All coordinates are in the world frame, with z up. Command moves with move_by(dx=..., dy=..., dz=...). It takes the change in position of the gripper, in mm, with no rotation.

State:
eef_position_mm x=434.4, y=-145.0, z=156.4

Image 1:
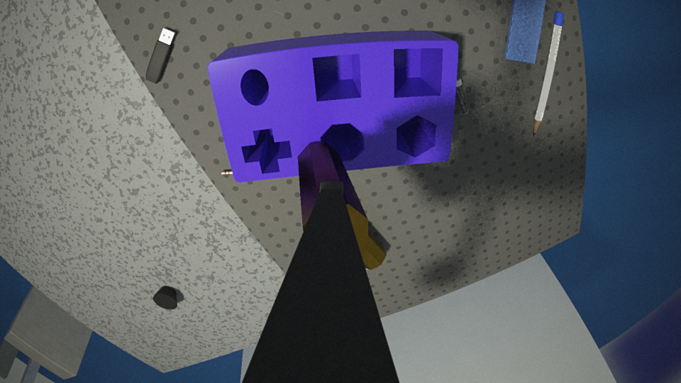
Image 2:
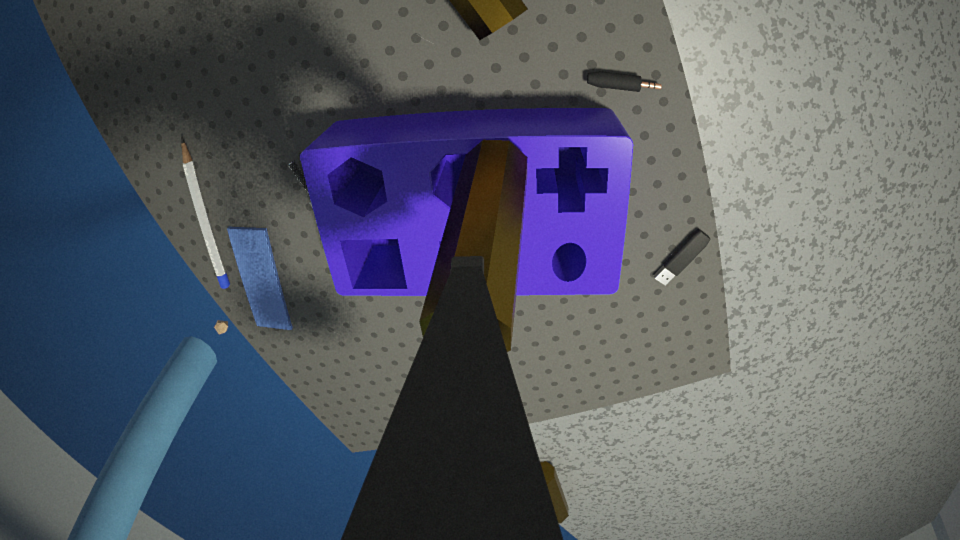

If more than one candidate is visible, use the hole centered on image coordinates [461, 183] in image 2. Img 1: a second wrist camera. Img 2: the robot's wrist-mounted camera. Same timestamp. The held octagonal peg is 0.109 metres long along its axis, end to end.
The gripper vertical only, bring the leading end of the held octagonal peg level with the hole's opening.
move_by(dx=0.0, dy=0.0, dz=-5.8)
